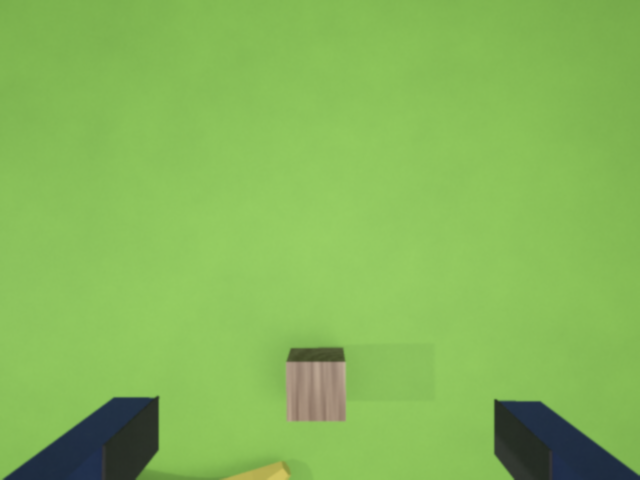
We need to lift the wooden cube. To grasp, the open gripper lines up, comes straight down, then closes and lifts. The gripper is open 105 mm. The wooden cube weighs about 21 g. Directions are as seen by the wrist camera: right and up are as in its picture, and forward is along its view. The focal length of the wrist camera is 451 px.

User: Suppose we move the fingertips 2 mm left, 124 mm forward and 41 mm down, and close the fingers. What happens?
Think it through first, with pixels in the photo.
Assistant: Open fingertips: (230, 406) and (408, 408)
Their height above the table: 13 mm
Way in: clear.
The fingers overlap it by 19 mm from their tips.
Width at the pads: 32 mm
Once gripped, the pads press on it head-on.
Weight: about 21 g
Center of mass: (316, 382), 14 mm horizontally from the middle of where it's gripped
The pads can hold that.
Answer: It's held firmly, and lifts cleanly.
